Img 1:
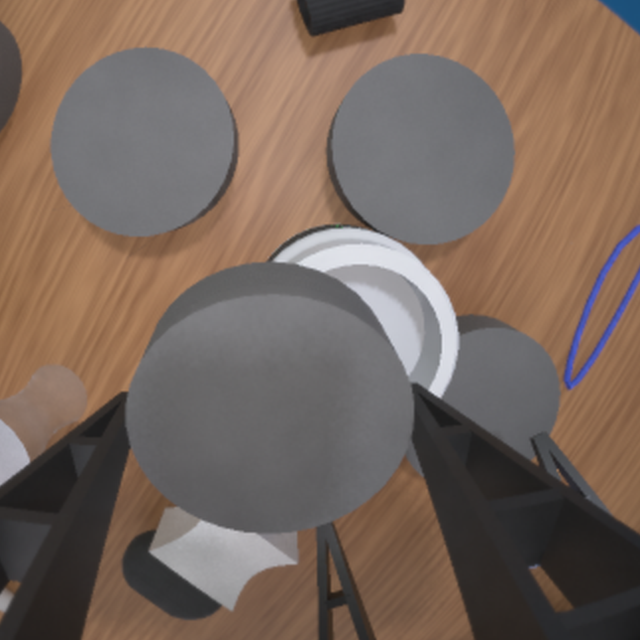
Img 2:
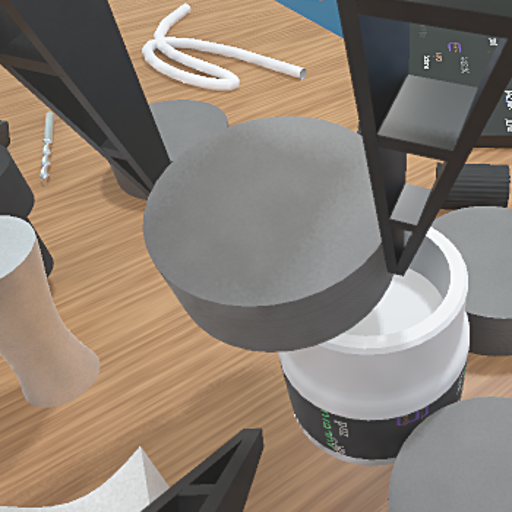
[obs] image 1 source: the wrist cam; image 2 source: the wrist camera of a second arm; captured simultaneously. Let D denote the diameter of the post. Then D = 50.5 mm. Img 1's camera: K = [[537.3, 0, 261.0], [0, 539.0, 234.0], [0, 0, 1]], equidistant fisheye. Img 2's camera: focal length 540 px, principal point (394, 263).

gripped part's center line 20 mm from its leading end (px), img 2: (271, 200)
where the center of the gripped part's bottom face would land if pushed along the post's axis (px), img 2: (290, 266)

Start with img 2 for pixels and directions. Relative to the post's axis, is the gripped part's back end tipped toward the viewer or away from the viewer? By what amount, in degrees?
toward, 10°

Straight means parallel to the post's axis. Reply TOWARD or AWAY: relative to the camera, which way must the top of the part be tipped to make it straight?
AWAY
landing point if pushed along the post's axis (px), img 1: (269, 374)
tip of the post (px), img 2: (371, 272)

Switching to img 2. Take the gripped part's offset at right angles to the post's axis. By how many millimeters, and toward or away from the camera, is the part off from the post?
5.9 mm away from the camera.

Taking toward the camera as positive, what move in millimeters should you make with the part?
5.9 mm
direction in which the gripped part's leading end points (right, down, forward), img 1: [0.00, -0.23, 0.97]
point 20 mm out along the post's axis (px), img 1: (370, 379)
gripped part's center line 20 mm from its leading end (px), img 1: (270, 430)
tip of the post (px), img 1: (357, 351)

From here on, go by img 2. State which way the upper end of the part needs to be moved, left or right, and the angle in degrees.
Right, 3 degrees

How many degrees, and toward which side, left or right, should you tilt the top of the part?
3 degrees, right
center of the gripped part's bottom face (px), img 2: (288, 252)
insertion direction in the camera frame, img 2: [0.00, 0.71, 0.70]

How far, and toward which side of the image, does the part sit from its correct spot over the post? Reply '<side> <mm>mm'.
left 20.5mm

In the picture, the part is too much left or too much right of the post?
Too much left
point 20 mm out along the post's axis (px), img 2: (368, 212)
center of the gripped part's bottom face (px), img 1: (268, 380)

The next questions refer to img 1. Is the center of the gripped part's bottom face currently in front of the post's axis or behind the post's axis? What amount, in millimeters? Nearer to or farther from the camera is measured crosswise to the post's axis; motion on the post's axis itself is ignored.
behind, 1.2 mm

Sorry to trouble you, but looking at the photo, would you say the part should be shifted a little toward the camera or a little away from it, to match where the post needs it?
toward
